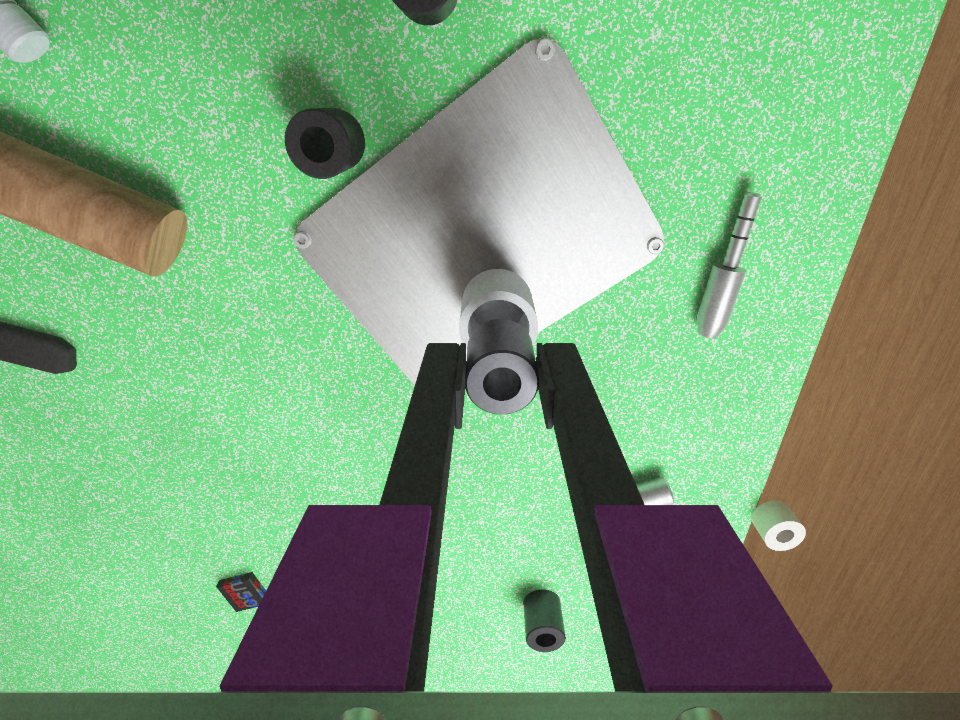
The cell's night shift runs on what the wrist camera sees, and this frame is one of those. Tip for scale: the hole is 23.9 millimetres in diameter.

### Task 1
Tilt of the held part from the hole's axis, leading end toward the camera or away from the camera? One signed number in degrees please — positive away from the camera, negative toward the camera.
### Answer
-0.5
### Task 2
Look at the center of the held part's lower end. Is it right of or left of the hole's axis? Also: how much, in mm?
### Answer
0 mm
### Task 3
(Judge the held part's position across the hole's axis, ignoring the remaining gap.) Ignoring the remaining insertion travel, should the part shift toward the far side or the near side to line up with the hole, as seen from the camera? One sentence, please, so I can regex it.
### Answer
It should shift toward the far side.
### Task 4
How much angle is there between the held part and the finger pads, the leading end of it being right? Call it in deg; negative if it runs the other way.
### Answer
-0.3
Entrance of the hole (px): (498, 329)
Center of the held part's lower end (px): (499, 349)
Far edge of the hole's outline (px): (500, 356)
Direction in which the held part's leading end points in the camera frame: [-0.01, -0.45, 0.89]
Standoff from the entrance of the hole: 23 mm
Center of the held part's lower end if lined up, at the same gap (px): (499, 354)
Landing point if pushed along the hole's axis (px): (498, 323)
